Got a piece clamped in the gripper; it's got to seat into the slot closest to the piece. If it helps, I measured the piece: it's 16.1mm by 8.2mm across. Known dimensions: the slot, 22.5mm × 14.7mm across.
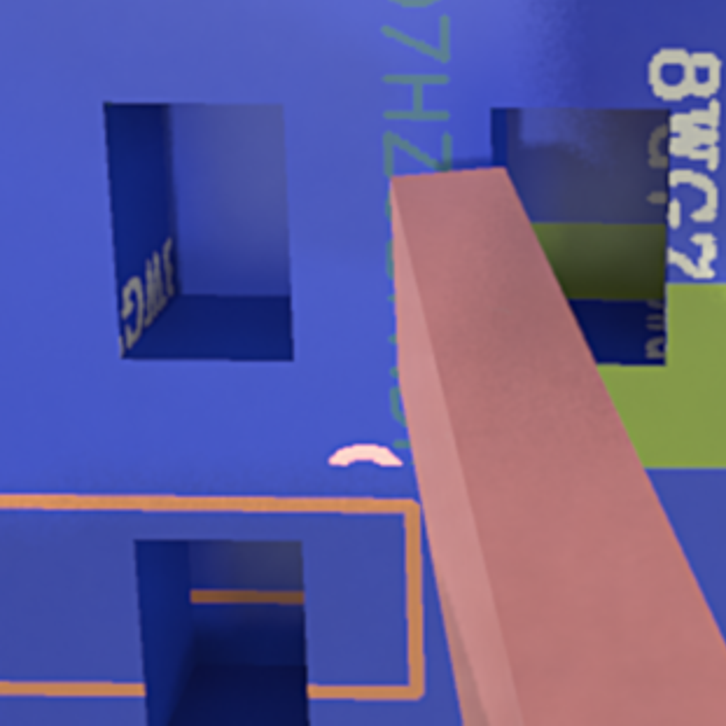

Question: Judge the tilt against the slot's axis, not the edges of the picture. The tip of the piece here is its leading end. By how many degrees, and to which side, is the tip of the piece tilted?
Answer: 14.4° to the left
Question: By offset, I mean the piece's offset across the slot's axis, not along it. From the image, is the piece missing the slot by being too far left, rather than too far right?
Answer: Yes
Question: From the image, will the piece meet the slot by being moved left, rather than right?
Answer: No
